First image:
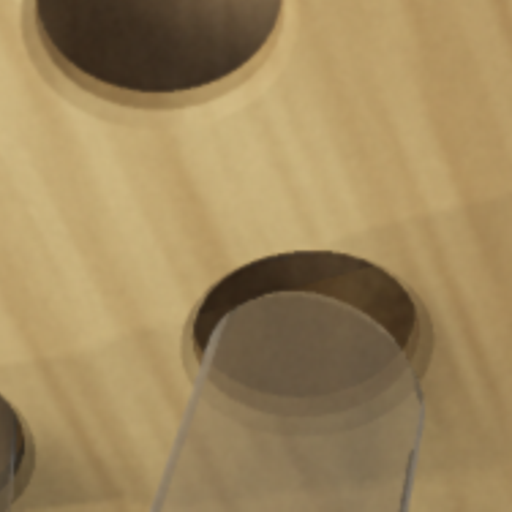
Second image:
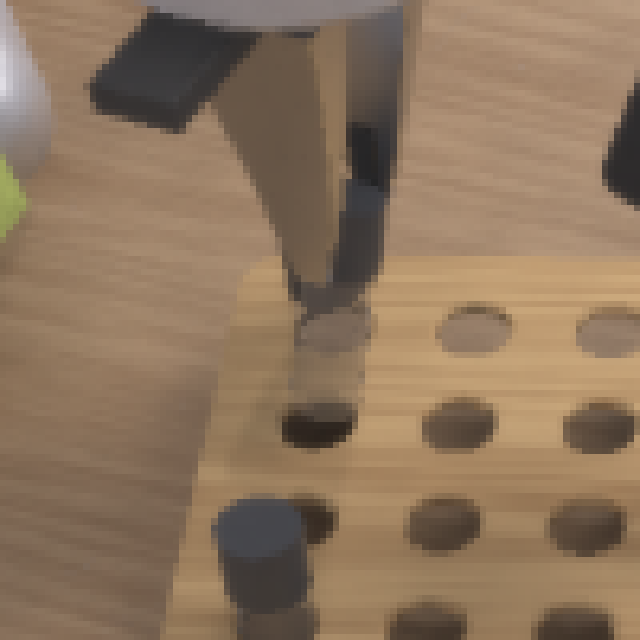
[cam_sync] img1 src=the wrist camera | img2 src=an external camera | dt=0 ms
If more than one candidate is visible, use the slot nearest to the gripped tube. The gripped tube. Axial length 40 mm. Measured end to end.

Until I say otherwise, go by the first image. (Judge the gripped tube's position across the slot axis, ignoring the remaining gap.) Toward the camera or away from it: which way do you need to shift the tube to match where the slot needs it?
Away
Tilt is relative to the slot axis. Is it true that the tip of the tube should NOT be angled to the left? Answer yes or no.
no
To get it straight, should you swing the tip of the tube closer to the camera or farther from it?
closer
